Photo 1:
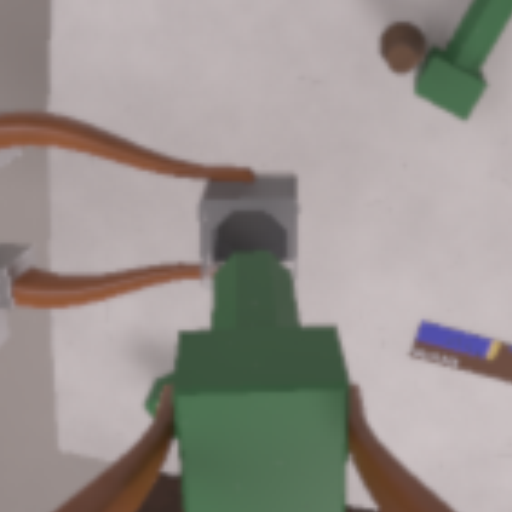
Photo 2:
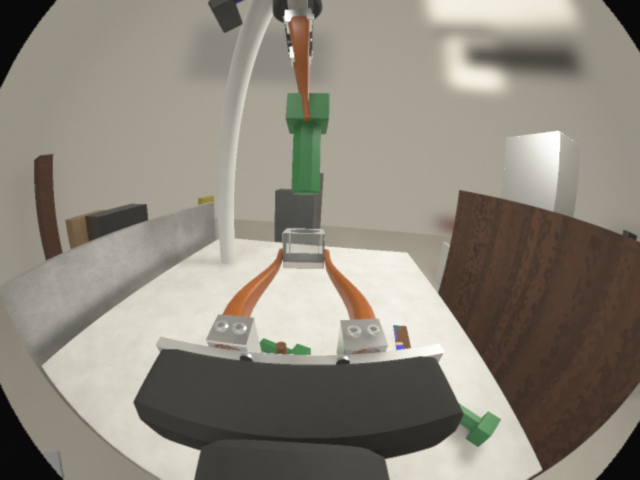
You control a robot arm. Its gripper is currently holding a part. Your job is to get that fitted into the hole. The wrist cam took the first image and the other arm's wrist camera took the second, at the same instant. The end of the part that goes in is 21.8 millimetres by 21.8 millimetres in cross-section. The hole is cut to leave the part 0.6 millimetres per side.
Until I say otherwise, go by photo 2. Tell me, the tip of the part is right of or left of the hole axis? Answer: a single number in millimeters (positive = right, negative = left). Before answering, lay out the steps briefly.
Tip at (305, 193), hole at (304, 230)
Gap along the axis ≈ 29.1 mm
Pushed straight in, it lands at (304, 230)
Its miss has a component of 0.4 px right
Scale that way ≈ 1.27 px/mm
Offset = 0.4 / 1.27 = 0.3 mm
=> 0.3

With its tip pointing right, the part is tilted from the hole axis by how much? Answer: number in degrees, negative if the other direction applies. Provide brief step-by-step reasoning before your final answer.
Tip at (305, 193)
50 mm back along its center line: (307, 133)
If it were straight, that would be at (308, 132)
The difference has a component of 1.0 px left
At about 1.24 px/mm, that's 1.0 / 1.24 = 0.8 mm
Its tail end leans asin(0.8 / 50) = 1° that way, so its tip points right
=> 1

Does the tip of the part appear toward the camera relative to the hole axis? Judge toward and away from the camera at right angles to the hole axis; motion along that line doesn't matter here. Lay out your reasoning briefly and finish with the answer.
Photo 2: tip at (305, 193), hole at (304, 230)
Photo 1: tip at (253, 286), hole at (249, 245)
Let g be the gap along the axis, d the offset away from photo 2's camera, and s the offset to the right in photo 2
s ≈ 0.3 mm
In photo 2 it looks 29.2 mm out along the axis: 0.99 g + 0.12 d = 29.2
In photo 1 it looks 2.3 mm across the axis (right is positive): 0.99 d + 0.15 s = 2.3
Solving: g = 29.2 mm, d = 2.3 mm
=> No
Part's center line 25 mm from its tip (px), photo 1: (255, 327)
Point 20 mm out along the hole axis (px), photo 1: (246, 271)
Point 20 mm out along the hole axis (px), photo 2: (305, 205)
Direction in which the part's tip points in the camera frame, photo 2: [-0.01, 1.00, 0.08]
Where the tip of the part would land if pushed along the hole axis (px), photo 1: (256, 245)

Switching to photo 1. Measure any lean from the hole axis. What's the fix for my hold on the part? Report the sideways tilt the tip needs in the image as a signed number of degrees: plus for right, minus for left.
3°

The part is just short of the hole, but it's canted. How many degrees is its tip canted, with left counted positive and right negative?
+3°
